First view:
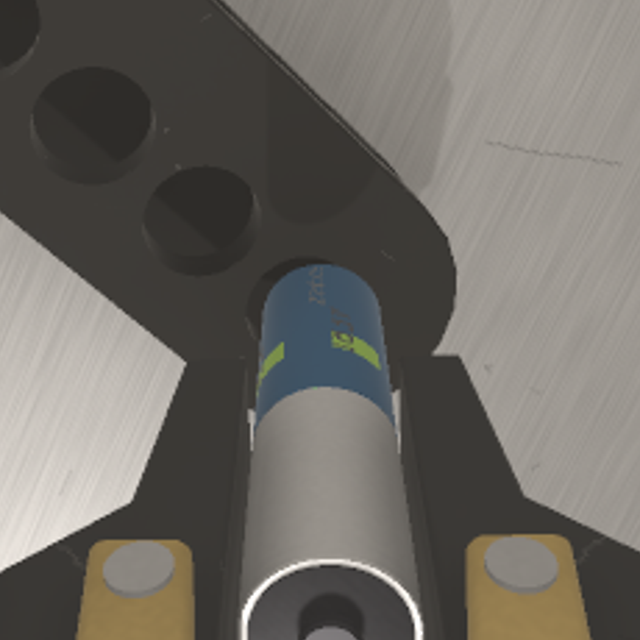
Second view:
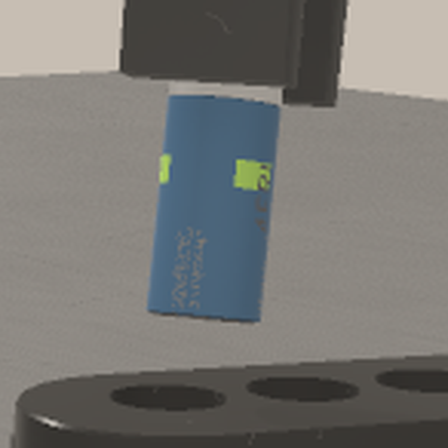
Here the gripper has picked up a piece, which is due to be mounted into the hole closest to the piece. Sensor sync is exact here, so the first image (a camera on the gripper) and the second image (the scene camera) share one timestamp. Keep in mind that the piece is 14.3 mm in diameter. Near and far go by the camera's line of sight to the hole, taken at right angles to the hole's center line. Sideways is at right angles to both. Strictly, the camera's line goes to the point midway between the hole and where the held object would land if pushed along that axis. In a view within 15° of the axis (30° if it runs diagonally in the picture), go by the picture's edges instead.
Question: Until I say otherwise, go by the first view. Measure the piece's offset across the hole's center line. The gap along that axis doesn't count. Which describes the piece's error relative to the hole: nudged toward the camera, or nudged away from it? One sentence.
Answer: It's nudged toward the camera.
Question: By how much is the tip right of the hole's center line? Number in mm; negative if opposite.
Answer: 1.9
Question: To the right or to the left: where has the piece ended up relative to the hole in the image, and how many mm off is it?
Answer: To the right, 1.9 mm
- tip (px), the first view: (321, 316)
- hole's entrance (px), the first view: (302, 309)
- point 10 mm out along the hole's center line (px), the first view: (318, 346)
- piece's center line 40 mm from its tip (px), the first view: (328, 545)
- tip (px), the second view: (203, 318)
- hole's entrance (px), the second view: (168, 397)
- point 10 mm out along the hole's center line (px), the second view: (171, 317)
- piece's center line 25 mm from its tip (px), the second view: (223, 117)
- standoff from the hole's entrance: 10.3 mm
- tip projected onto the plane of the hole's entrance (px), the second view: (200, 401)
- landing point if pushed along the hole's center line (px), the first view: (304, 279)
